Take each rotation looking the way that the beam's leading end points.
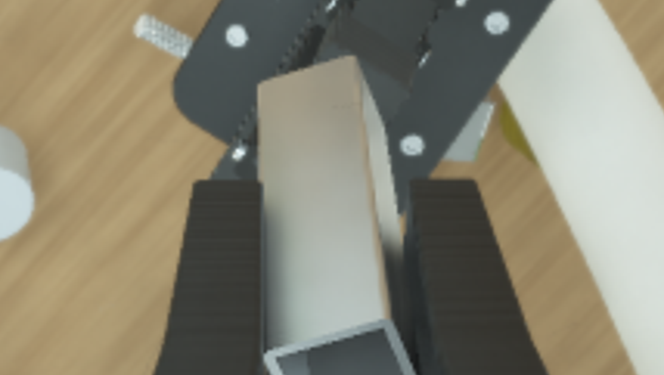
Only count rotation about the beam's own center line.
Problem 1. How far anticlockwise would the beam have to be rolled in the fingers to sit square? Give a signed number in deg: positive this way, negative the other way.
-20
